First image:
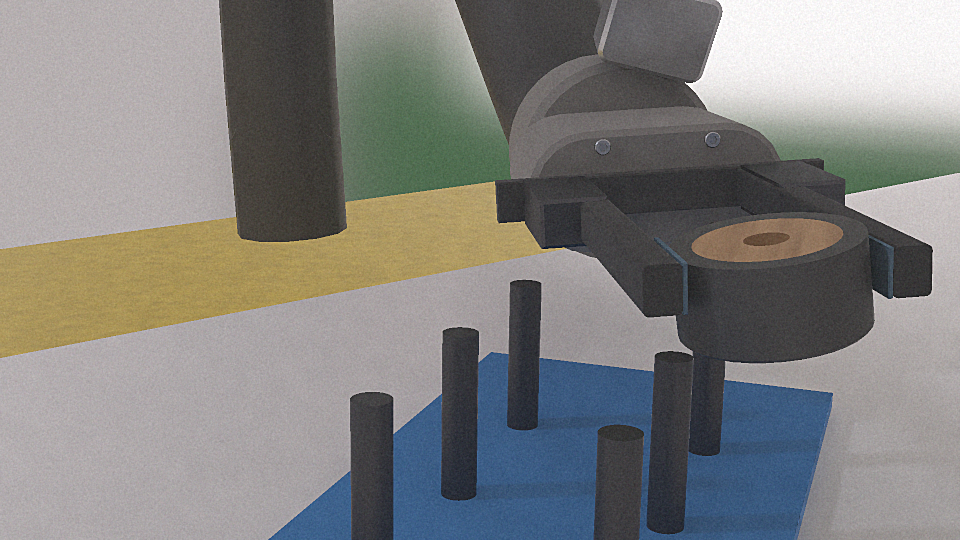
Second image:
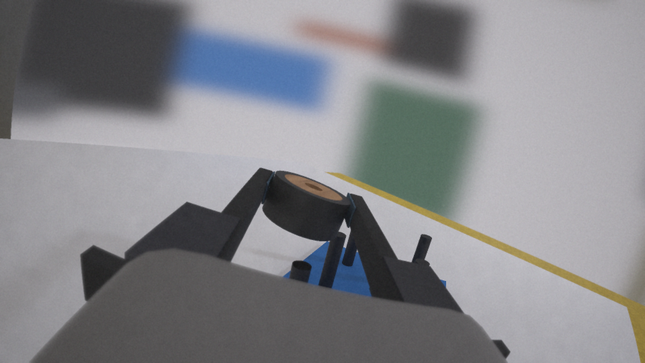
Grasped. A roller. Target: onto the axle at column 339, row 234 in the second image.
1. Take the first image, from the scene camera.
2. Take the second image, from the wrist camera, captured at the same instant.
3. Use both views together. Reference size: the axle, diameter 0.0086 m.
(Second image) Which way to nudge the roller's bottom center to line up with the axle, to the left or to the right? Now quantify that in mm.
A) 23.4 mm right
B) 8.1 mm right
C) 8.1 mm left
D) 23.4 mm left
A
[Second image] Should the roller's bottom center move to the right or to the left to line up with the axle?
Right
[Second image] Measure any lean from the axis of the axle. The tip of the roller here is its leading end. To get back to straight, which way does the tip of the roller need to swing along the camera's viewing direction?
Away from the camera
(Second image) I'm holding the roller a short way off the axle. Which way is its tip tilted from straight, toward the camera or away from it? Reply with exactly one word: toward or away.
toward
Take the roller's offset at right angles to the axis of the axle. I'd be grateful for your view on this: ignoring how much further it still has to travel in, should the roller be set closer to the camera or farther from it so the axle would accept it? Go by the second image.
farther
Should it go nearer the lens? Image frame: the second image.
No
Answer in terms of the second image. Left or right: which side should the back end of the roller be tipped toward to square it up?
Left
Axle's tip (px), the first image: (674, 356)
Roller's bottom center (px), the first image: (774, 328)
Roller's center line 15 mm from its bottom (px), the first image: (768, 265)
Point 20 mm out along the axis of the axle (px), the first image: (678, 268)
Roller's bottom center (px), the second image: (299, 222)
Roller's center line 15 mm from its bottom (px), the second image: (309, 197)
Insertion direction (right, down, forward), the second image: [-0.22, 0.96, 0.19]
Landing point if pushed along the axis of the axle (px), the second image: (297, 229)
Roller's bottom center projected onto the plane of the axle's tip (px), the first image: (773, 348)
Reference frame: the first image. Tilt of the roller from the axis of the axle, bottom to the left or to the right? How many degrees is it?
9.0 degrees right
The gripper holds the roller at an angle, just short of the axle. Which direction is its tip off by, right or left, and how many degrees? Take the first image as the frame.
Right, 9.0 degrees
